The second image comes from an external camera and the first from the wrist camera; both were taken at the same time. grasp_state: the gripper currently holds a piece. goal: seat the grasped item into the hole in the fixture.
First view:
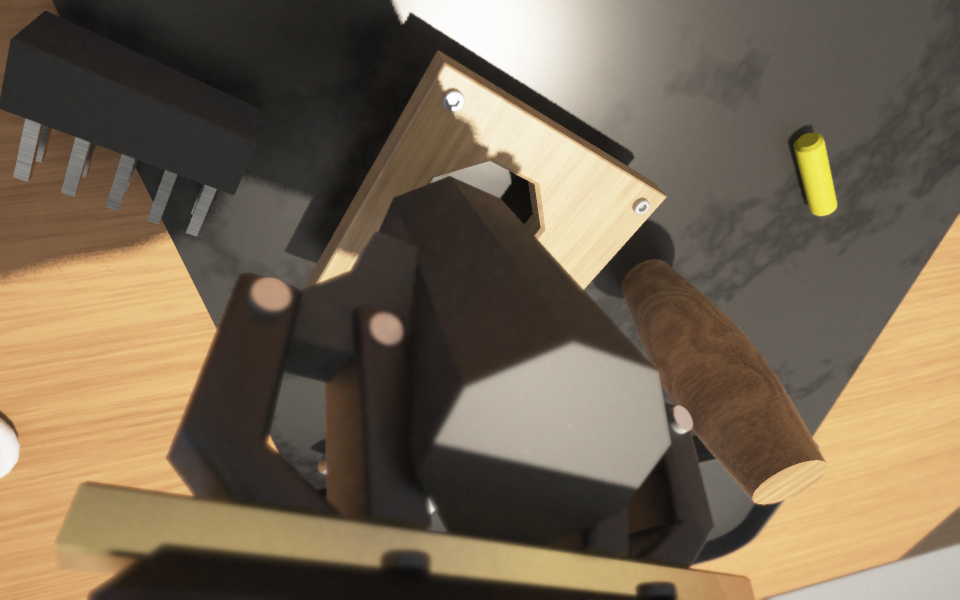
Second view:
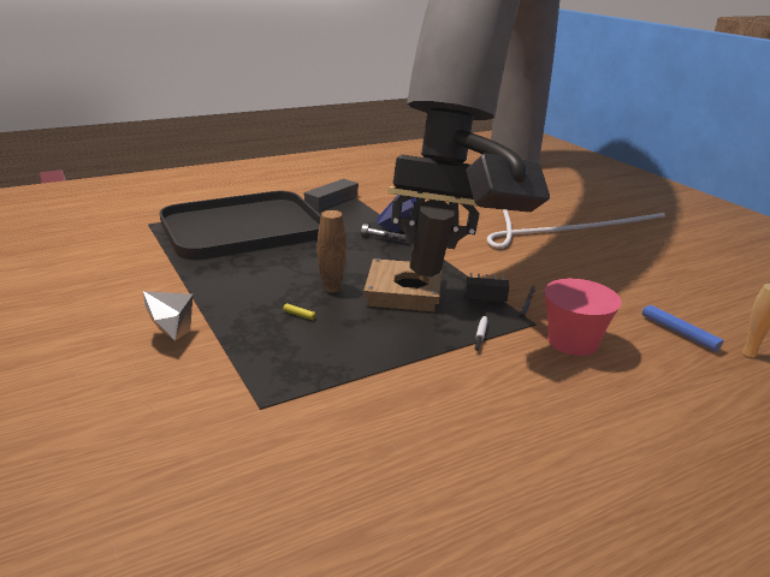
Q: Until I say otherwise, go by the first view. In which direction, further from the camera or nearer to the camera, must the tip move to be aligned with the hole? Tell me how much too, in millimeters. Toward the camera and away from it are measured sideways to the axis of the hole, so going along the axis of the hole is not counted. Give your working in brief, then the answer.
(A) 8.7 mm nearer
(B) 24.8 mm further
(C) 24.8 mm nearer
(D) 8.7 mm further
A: The first view: tip at x=445, y=248, hole at x=476, y=227
The second view: tip at x=425, y=266, hole at x=411, y=279
Let g be the gap along the axis, d the offset away from the first view's camera, and s the offset to the right in the first view
s ≈ -8.6 mm
In the first view it looks 1.7 mm out along the axis: 0.6 g + 0.8 d + 0.04 s = 1.7
In the second view it looks 13.4 mm out along the axis: 0.89 g + 0.32 d - 0.33 s = 13.4
Solving: g = 15.0 mm, d = -8.7 mm
So: D
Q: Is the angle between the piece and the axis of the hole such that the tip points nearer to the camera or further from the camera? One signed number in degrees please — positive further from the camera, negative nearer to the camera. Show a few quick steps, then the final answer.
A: If it were straight, the piece would be seen about 38° from end-on
It's seen about 25° from end-on
Its tail end leans 38 - 25 = 13° nearer to the camera, so its tip points further from the camera
So: 13
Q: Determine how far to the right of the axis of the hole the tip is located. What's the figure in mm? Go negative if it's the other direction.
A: -8.6
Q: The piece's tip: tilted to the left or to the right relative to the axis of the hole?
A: Left
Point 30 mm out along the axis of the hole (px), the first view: x=507, y=306
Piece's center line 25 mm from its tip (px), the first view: x=471, y=300
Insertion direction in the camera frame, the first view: [-0.23, -0.65, 0.73]
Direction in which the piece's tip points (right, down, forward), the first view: [-0.25, -0.45, 0.86]
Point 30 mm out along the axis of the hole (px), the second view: x=413, y=251
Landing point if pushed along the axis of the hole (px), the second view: x=424, y=279
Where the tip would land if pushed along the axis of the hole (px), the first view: x=433, y=211
